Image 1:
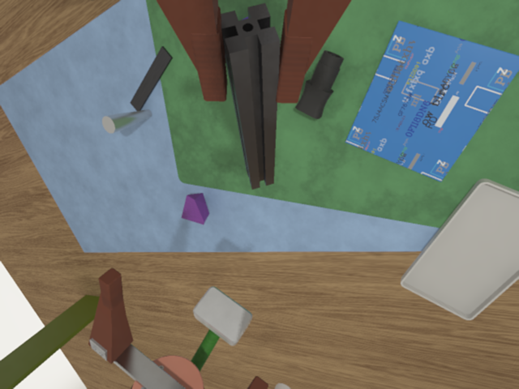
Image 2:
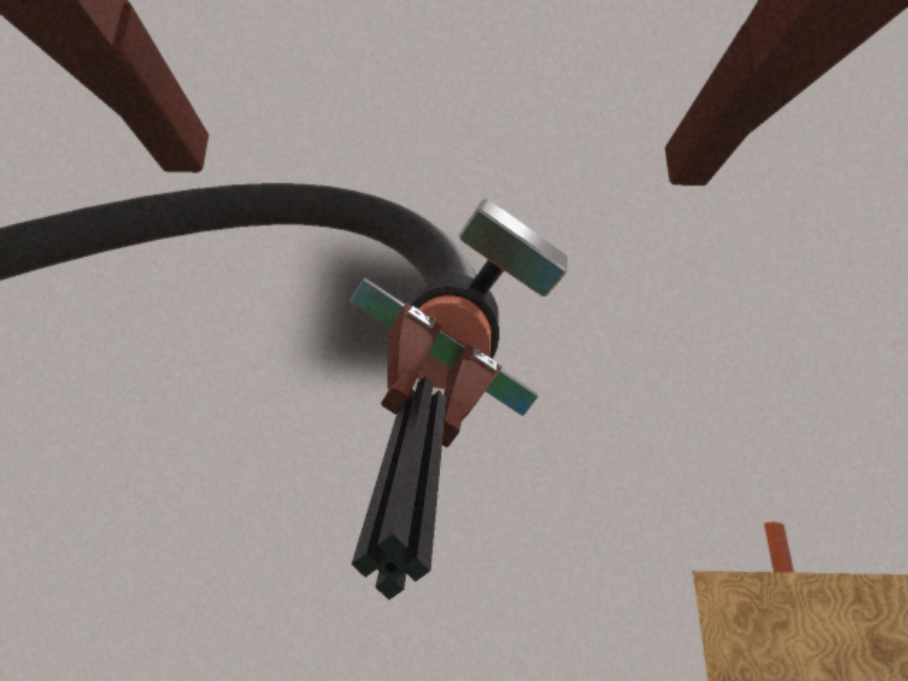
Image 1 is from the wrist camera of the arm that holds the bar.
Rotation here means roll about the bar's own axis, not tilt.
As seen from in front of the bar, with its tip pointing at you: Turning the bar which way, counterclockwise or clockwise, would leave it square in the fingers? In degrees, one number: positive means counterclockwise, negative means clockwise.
16
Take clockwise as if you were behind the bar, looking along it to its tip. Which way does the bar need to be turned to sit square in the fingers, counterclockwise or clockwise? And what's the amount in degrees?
16° clockwise
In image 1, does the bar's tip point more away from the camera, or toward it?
Away
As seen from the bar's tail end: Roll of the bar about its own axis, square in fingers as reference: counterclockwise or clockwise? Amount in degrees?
16° counterclockwise
